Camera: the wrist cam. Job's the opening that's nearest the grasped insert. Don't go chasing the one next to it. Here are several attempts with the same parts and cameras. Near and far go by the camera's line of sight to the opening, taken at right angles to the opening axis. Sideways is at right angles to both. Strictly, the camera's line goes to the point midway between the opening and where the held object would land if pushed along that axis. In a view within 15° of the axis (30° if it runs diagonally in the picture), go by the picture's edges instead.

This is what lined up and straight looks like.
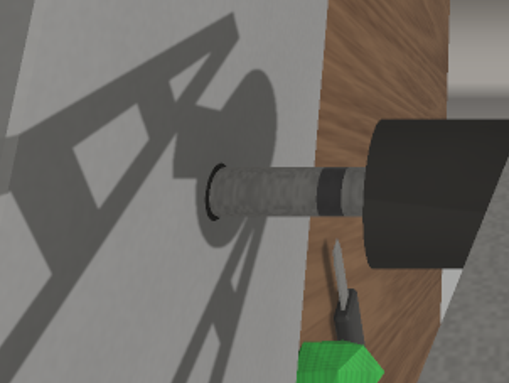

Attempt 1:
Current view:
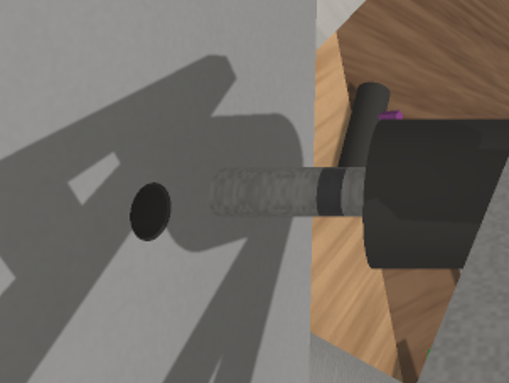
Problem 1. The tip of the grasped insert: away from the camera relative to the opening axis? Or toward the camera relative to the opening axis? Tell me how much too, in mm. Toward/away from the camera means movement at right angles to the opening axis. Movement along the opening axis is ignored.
Away, 1.3 mm

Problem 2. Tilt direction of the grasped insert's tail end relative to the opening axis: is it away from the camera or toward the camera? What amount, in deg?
Away, 12°

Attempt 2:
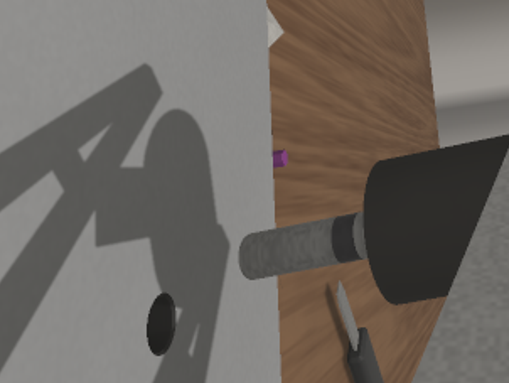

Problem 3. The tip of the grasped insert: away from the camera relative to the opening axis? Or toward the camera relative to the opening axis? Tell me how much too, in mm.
Away, 4.6 mm

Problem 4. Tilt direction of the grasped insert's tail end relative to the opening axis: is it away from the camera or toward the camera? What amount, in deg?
Toward, 10°

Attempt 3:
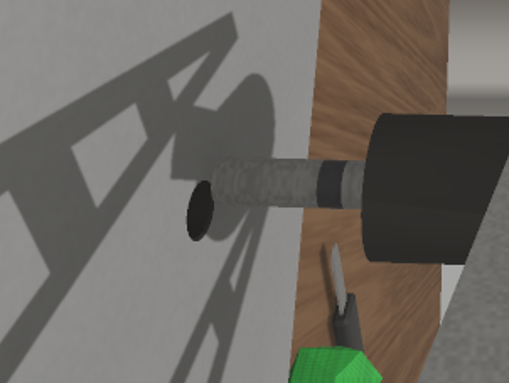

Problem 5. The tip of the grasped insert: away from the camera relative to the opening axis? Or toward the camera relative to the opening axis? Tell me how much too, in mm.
Away, 3.1 mm

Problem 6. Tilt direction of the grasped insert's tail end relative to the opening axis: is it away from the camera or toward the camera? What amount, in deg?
Toward, 1°

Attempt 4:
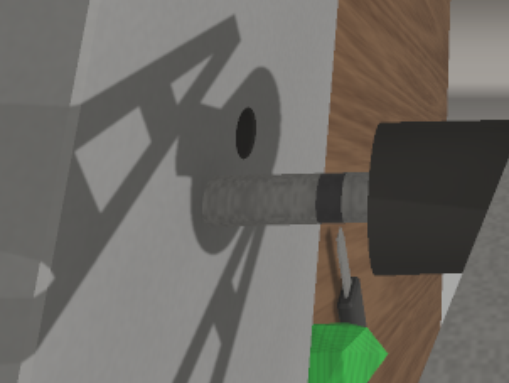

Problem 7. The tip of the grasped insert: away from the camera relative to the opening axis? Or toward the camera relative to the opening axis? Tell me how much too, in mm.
Toward, 7.1 mm

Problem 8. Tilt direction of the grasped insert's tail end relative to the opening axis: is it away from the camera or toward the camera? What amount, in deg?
Away, 3°

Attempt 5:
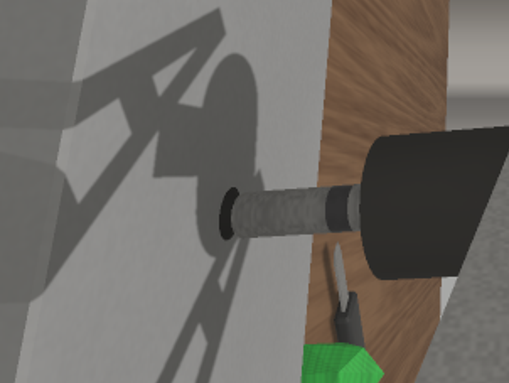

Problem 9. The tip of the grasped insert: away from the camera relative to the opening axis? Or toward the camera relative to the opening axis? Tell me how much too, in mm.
Toward, 1.1 mm

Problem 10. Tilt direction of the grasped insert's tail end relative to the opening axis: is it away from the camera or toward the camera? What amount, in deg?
Toward, 9°

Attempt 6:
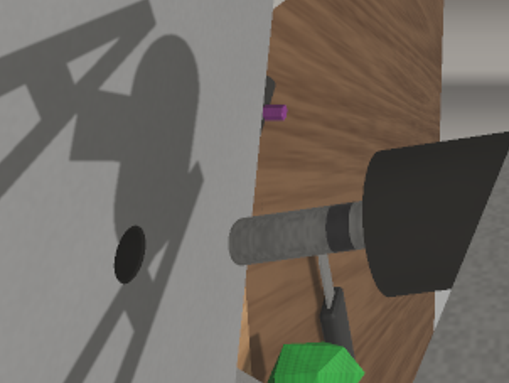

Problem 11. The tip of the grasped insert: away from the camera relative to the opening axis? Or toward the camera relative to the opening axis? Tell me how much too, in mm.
Away, 1.3 mm

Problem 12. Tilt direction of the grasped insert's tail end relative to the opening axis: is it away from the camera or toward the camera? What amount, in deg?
Toward, 8°
